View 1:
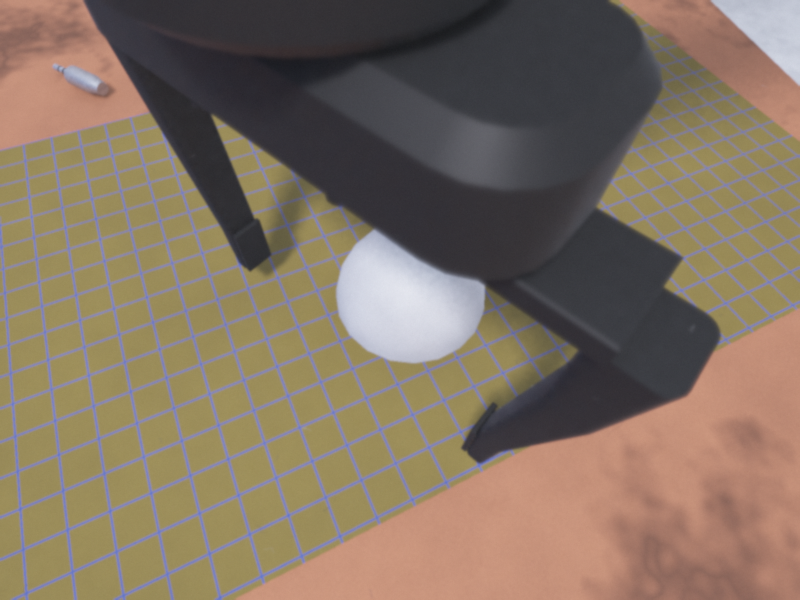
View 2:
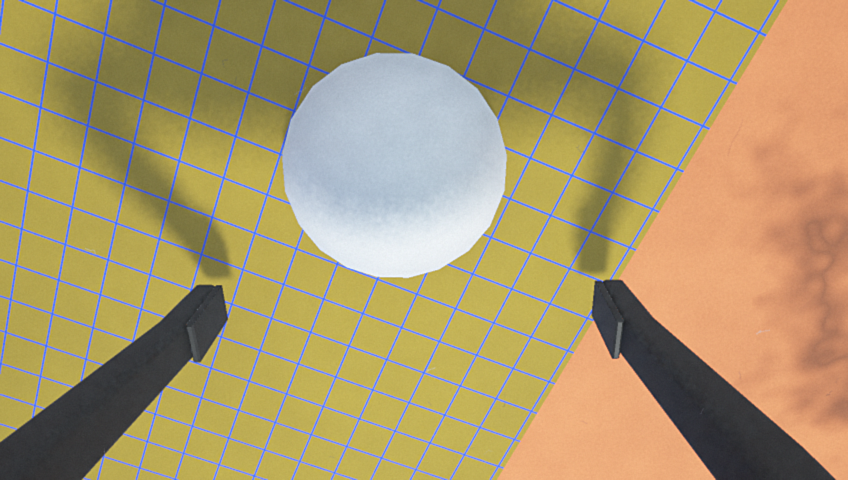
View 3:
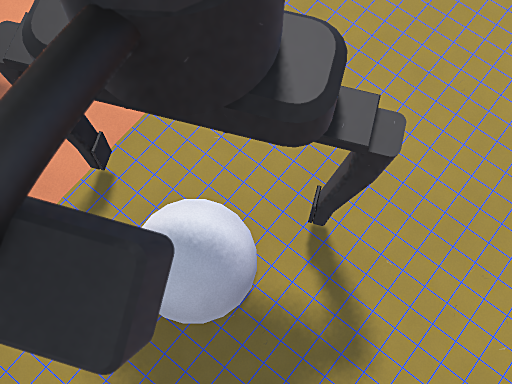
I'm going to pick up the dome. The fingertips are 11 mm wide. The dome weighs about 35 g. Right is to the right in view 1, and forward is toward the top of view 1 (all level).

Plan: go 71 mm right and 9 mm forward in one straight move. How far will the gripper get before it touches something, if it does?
About 32 mm
